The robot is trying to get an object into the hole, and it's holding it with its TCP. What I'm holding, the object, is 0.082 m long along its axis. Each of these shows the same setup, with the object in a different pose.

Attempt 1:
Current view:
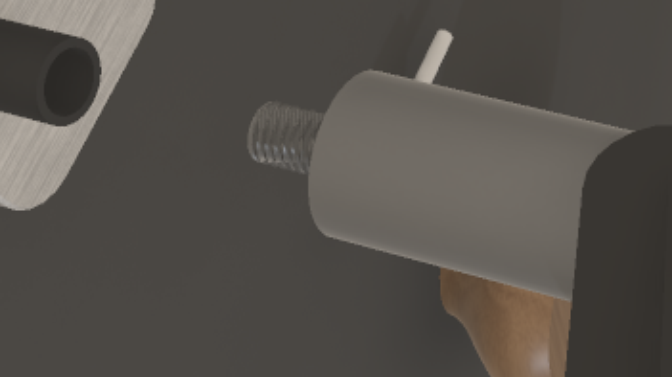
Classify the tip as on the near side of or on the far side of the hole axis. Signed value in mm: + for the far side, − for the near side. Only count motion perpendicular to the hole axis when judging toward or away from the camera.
0

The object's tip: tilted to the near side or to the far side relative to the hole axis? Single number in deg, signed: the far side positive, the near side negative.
0.0

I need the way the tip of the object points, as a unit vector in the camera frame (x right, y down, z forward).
[-0.93, -0.21, 0.29]

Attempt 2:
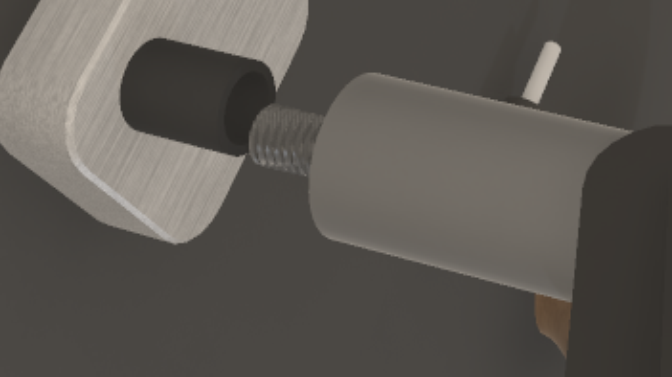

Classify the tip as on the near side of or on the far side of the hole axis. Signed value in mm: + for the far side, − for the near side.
5

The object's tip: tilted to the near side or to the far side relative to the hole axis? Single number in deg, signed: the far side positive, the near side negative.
0.4

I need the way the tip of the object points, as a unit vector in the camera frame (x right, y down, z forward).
[-0.93, -0.20, 0.30]

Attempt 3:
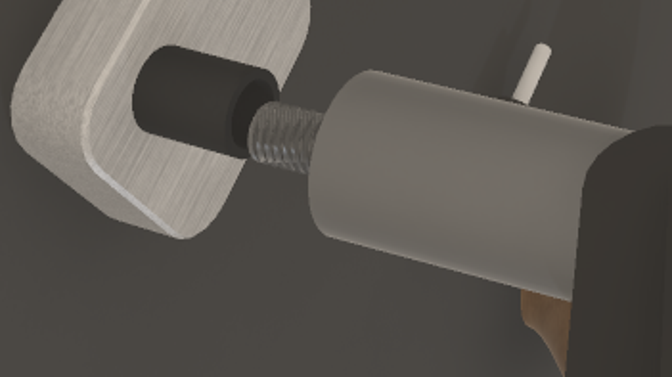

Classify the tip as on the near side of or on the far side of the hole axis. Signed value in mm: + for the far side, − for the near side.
-4

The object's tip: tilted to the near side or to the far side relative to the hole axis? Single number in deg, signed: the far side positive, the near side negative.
0.7

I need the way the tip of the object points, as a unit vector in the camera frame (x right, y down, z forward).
[-0.93, -0.21, 0.29]

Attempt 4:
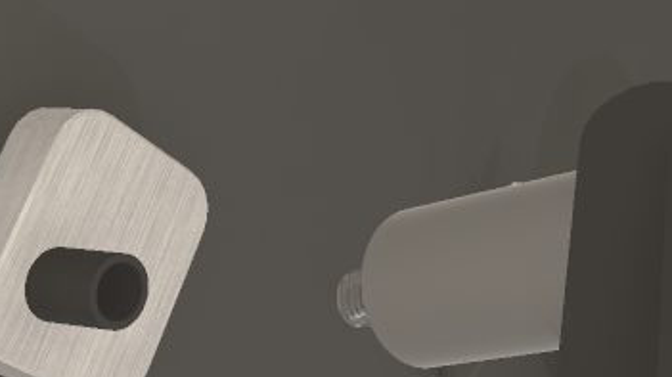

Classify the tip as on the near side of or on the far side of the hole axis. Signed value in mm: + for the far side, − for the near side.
-5

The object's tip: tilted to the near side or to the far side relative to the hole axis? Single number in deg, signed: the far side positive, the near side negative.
13.6

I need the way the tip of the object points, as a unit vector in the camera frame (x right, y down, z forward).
[-0.78, 0.21, 0.59]

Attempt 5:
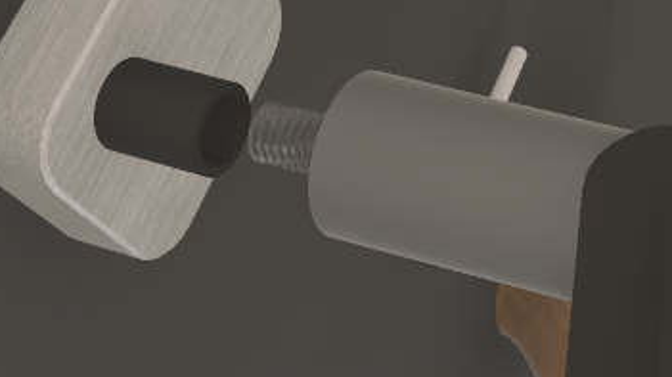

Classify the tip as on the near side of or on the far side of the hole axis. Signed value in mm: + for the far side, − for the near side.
5

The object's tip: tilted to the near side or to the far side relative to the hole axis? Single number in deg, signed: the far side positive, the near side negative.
2.1

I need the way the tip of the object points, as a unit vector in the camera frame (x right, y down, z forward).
[-0.93, -0.21, 0.29]

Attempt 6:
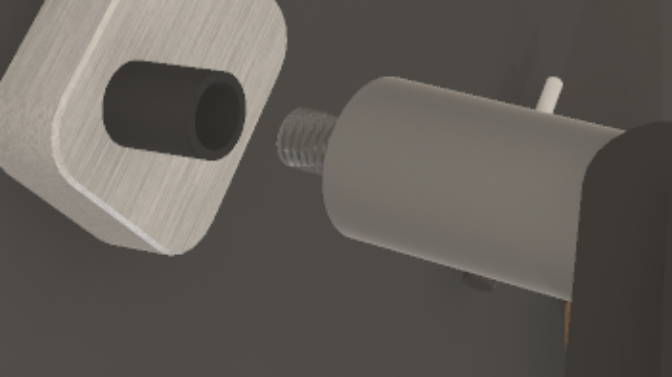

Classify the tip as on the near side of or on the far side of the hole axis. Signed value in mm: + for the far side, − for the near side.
1

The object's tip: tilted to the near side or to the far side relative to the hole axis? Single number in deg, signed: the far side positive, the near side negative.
4.0

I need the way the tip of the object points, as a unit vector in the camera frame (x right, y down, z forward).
[-0.89, -0.19, 0.42]

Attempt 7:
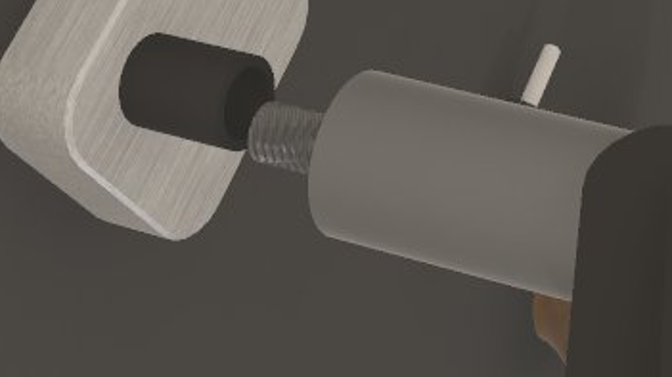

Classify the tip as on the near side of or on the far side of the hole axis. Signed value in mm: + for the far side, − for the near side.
5

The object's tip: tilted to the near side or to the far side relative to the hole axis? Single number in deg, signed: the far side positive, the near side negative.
0.0

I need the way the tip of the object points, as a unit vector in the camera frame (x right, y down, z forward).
[-0.93, -0.21, 0.29]

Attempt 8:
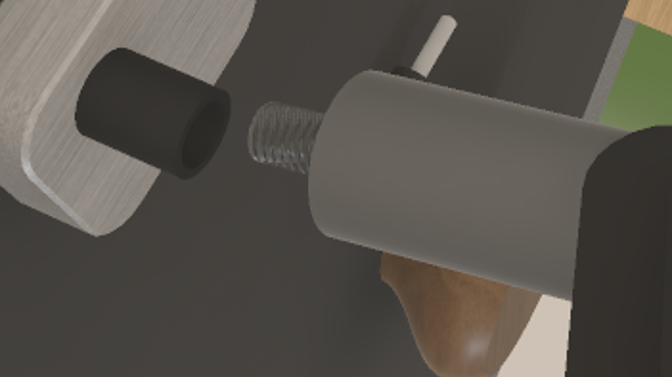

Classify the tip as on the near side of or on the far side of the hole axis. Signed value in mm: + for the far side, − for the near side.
3

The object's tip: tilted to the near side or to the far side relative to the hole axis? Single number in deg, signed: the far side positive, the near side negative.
10.5

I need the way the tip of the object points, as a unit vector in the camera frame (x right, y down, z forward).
[-0.93, -0.21, 0.29]
